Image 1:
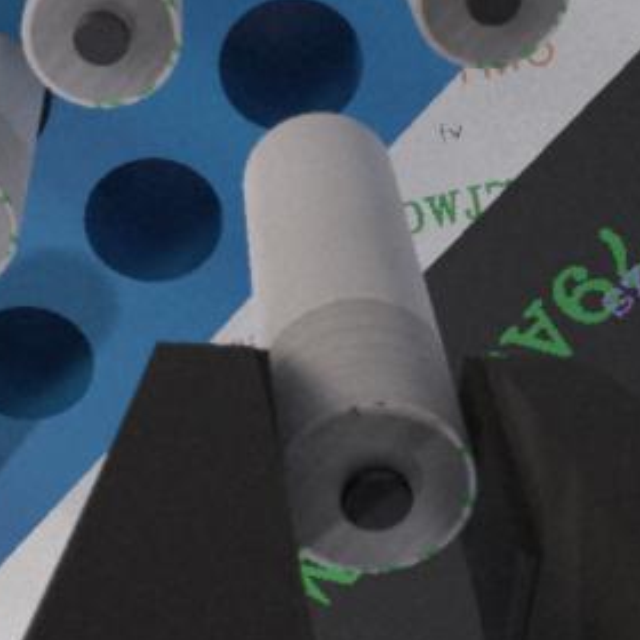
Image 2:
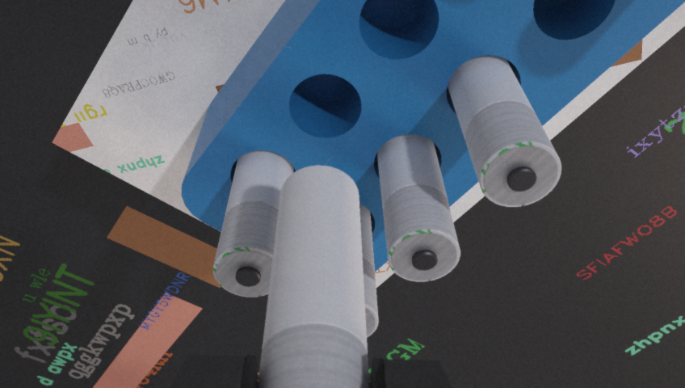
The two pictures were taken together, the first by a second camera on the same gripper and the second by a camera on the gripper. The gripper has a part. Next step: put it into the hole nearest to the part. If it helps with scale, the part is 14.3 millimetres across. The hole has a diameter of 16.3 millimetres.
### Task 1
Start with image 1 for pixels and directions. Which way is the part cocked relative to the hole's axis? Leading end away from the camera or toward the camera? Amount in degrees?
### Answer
0°
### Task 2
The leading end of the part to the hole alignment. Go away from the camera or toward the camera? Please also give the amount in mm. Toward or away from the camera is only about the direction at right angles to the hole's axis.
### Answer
1 mm away
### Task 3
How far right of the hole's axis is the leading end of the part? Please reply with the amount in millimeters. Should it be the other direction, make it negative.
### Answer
1
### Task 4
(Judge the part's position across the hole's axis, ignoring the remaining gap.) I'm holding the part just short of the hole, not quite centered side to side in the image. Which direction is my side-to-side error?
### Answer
Rightward.
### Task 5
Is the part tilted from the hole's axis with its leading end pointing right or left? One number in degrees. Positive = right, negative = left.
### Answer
0
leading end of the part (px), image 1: x=318, y=180
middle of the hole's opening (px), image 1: x=291, y=65
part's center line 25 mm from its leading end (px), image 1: x=342, y=311
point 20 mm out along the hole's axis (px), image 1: x=303, y=138
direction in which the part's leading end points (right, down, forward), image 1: [-0.06, -0.47, 0.88]
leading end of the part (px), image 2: x=319, y=196
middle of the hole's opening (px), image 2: x=325, y=107
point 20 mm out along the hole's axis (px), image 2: x=324, y=157
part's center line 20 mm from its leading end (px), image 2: x=317, y=275
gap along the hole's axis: 31 mm
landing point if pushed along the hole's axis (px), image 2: x=322, y=109
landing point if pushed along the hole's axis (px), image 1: x=297, y=60
